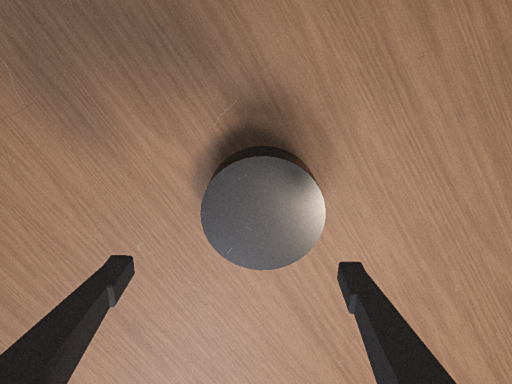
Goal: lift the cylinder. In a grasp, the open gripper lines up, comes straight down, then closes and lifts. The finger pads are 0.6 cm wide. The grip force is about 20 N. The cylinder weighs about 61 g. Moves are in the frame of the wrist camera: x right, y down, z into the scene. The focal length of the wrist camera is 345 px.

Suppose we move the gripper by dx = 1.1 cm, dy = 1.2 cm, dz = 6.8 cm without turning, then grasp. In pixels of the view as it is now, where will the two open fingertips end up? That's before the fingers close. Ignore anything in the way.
[195, 260] and [329, 263]

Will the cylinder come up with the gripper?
No
